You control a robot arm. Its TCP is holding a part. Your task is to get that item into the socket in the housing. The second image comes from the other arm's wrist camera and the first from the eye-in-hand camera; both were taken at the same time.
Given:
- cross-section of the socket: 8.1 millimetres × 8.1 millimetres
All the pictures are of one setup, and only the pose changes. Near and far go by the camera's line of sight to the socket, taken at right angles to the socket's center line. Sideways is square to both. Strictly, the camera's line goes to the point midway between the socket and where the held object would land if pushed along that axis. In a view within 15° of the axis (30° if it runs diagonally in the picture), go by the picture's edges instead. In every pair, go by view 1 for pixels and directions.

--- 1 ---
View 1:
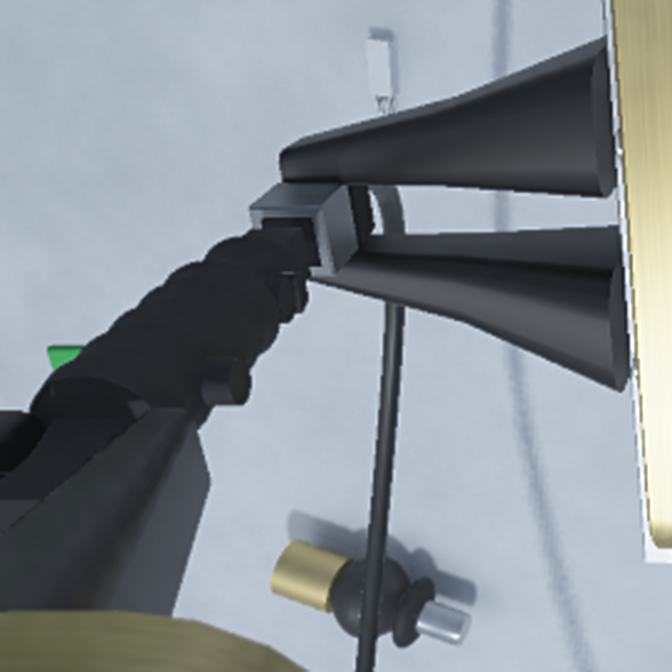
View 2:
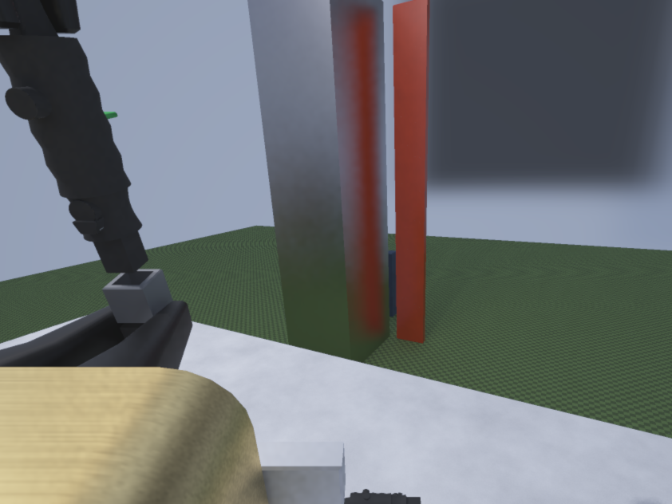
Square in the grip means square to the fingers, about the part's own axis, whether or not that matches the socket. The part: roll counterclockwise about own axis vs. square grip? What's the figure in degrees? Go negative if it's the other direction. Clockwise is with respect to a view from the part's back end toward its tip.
0

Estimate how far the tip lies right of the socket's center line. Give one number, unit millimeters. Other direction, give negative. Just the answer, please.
0.0

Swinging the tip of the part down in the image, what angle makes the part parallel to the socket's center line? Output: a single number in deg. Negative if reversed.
0

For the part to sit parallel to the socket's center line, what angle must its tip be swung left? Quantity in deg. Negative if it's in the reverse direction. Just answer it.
0

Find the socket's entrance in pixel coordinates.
(291, 242)

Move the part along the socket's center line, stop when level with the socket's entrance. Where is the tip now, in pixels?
(291, 242)

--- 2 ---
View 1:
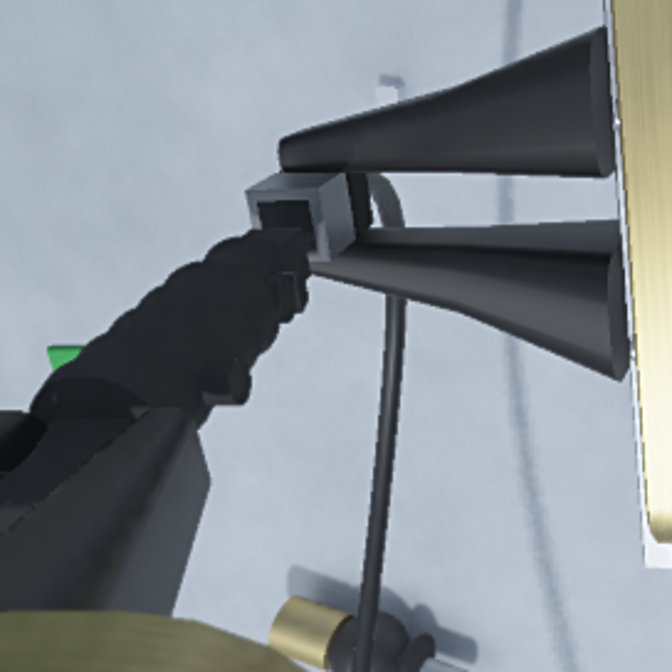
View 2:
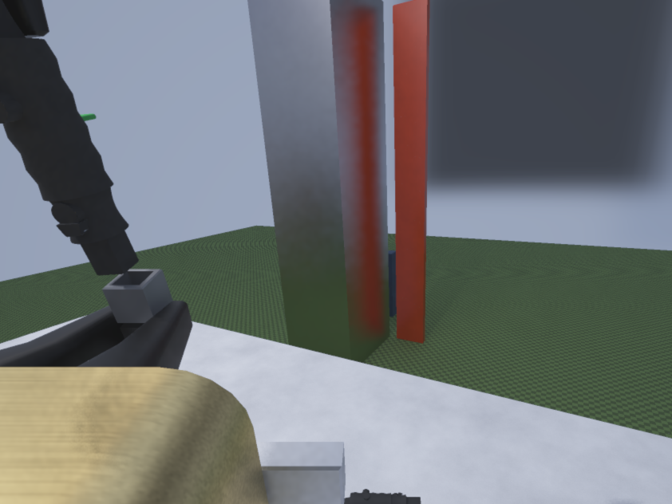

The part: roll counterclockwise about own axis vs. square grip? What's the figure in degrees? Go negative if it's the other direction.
0

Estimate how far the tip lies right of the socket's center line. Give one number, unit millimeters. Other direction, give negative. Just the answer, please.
0.1

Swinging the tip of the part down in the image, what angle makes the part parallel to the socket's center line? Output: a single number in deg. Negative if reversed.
4

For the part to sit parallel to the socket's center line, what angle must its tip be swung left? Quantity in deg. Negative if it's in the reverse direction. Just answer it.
0

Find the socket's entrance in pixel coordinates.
(287, 226)

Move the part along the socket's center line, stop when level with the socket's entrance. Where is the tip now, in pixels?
(290, 245)

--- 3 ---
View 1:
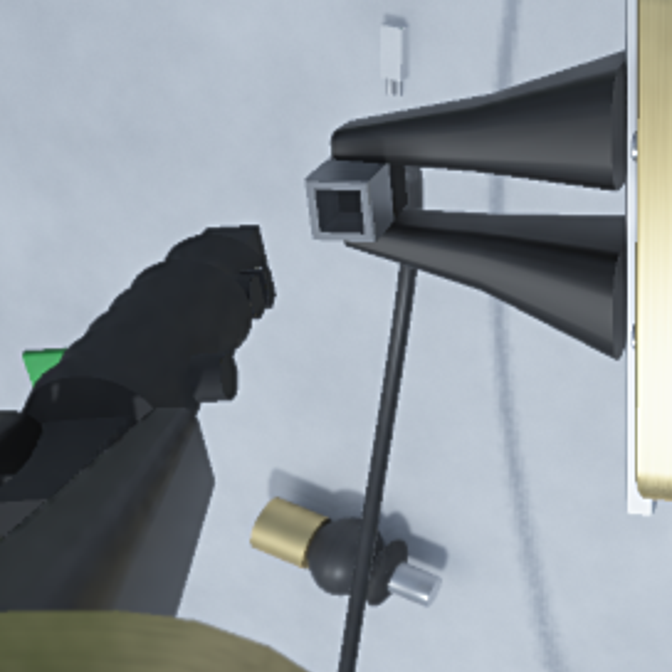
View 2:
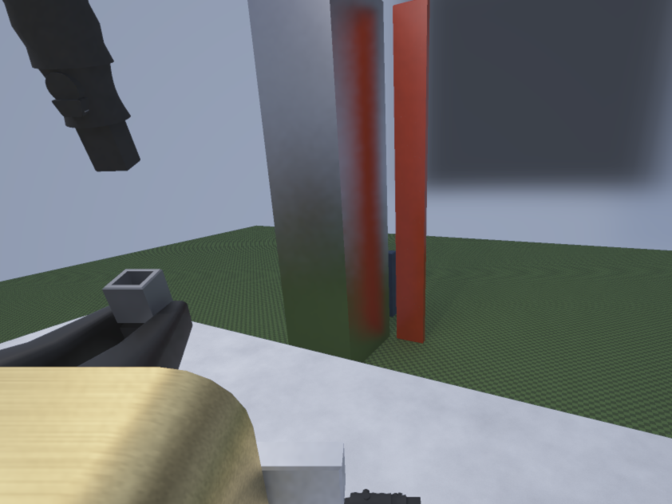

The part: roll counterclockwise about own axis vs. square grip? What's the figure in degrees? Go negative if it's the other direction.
0

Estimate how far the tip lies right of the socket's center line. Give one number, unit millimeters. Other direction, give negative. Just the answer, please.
-4.6

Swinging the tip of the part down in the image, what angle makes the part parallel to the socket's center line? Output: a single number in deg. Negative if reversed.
0

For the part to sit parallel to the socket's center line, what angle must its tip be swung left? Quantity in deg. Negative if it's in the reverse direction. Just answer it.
-6

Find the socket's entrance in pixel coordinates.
(339, 211)

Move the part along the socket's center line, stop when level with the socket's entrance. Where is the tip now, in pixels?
(309, 186)

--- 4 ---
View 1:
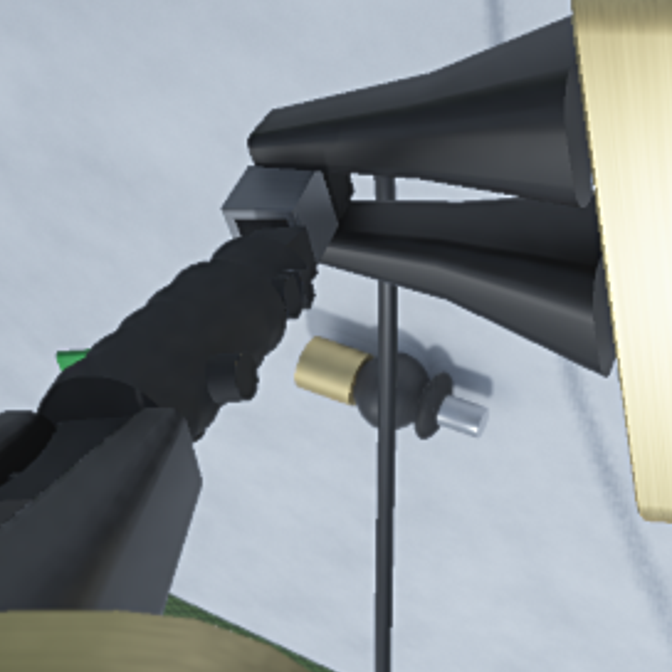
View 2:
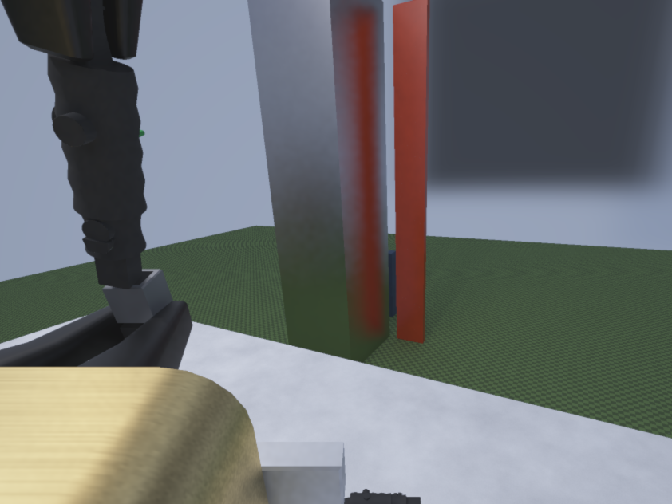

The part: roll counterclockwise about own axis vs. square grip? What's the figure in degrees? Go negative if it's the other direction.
3

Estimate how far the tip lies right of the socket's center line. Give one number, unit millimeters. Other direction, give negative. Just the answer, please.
3.2

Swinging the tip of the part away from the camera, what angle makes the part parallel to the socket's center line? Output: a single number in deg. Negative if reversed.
-13

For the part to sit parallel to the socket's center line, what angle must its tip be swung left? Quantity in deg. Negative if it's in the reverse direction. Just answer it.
8

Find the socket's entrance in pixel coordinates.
(268, 240)

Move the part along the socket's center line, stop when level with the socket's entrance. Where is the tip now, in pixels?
(291, 246)
